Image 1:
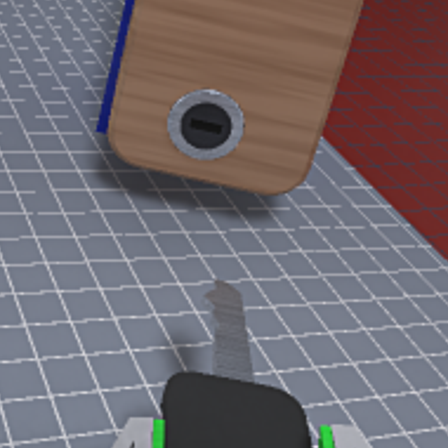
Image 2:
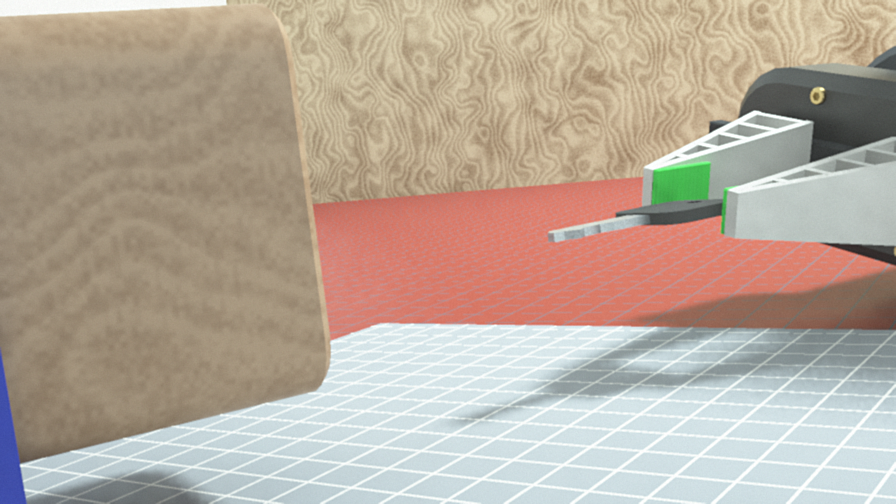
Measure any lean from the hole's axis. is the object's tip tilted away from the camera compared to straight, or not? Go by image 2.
no
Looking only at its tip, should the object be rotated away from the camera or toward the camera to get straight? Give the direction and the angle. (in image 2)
Away from the camera, 3°
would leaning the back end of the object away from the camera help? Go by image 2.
no
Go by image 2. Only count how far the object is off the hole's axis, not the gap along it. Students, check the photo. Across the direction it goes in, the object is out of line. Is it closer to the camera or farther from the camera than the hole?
Farther
